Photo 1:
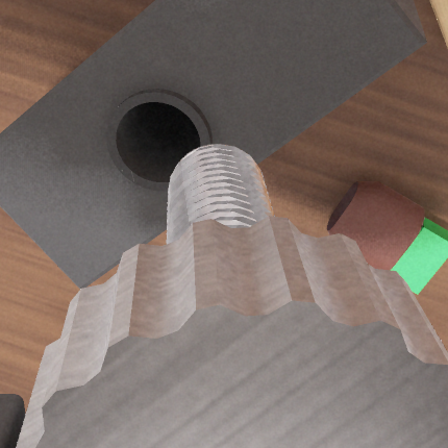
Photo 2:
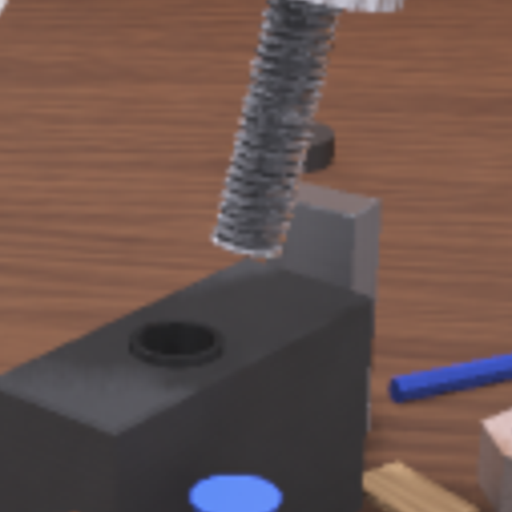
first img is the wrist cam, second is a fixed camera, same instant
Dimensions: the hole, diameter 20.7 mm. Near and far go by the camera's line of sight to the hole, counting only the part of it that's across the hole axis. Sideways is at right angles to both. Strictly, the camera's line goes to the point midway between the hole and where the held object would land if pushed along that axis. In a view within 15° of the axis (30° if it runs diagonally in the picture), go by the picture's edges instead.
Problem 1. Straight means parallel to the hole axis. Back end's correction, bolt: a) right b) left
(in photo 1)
b
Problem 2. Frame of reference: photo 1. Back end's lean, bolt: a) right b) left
a
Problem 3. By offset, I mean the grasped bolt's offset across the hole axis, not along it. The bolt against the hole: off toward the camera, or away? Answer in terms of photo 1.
toward the camera
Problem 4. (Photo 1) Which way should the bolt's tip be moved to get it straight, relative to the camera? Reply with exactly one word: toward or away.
toward
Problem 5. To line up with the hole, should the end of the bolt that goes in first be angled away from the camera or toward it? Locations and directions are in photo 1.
toward
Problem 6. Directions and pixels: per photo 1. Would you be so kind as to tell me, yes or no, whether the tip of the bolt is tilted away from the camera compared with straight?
Yes
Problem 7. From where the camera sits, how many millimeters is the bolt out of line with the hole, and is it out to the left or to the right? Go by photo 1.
16 mm, to the right
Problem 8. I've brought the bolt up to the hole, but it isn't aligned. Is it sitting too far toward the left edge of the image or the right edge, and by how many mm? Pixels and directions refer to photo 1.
The right edge, 16 mm
